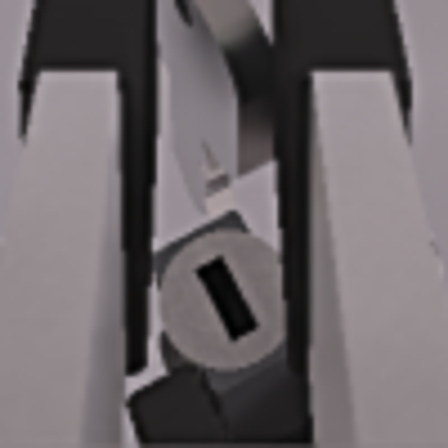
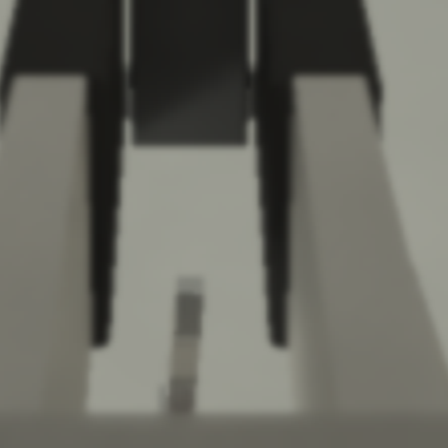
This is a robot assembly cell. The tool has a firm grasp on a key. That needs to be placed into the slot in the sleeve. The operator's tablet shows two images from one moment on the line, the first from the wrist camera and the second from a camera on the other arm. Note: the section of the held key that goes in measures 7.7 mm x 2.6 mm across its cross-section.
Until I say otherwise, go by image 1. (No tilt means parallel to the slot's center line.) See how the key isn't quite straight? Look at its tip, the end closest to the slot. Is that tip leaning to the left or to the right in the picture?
Left
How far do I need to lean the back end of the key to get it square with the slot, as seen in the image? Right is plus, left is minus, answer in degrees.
-5°
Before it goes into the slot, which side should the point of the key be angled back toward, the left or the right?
It should be angled back toward the right.
